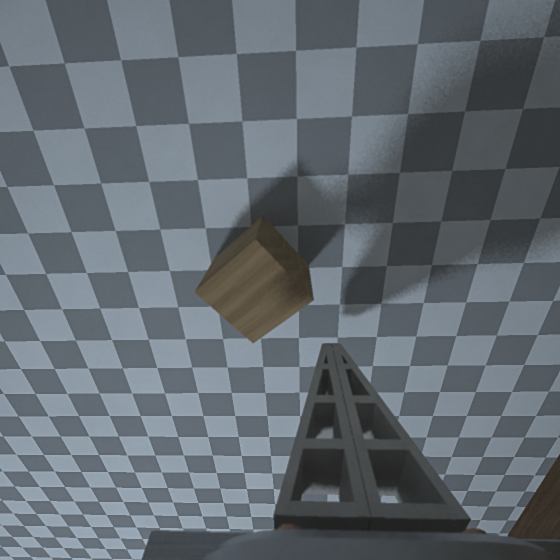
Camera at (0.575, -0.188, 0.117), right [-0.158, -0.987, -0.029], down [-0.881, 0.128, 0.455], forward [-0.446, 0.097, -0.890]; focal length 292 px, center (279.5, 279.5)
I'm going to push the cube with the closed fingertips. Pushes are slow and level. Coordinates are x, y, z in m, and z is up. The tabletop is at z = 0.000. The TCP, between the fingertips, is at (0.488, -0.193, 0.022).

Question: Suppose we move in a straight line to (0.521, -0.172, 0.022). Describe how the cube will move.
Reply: It slides along with almost no turn.
